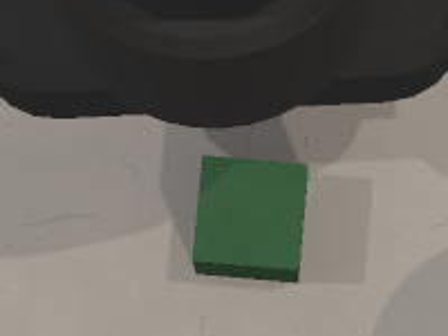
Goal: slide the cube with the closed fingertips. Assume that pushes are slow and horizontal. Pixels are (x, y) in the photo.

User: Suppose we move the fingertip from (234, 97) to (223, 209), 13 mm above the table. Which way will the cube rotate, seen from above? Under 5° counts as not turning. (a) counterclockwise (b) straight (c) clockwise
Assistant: a
